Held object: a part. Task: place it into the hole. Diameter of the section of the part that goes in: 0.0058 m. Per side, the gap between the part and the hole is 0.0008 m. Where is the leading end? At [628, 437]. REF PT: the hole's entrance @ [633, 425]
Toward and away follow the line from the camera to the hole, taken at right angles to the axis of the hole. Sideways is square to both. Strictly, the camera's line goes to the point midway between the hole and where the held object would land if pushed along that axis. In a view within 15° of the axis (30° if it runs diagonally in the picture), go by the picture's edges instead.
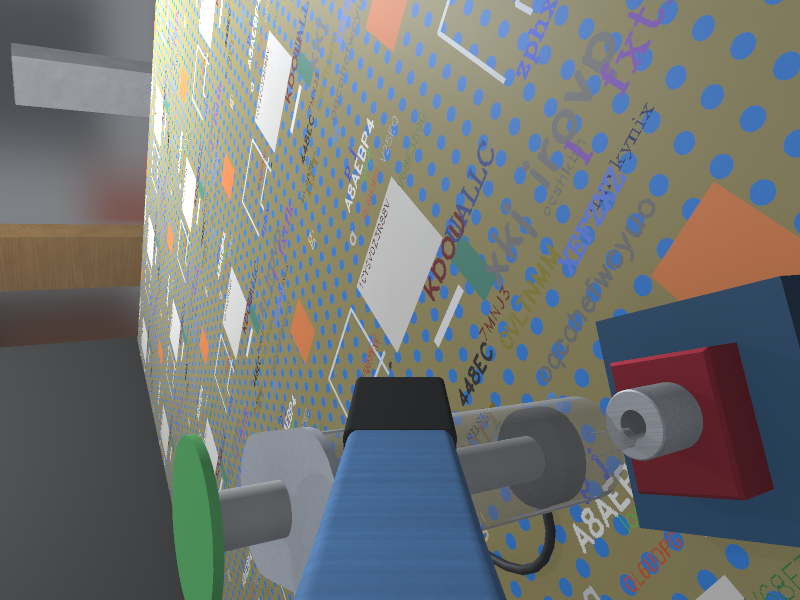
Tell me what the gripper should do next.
Move the part 2.6 mm toward the top of the picture and 2.3 mm to the near side. Then guide it straight in.
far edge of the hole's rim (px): [621, 428]
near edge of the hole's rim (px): [645, 422]
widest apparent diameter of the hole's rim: 32 px
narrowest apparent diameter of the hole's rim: 24 px
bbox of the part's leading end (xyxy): [621, 428, 636, 446]
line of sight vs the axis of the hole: 40.2°
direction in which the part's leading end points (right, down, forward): [0.85, -0.01, 0.52]
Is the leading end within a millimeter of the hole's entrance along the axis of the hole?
yes
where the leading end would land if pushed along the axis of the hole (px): [629, 437]
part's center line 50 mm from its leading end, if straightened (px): [468, 479]
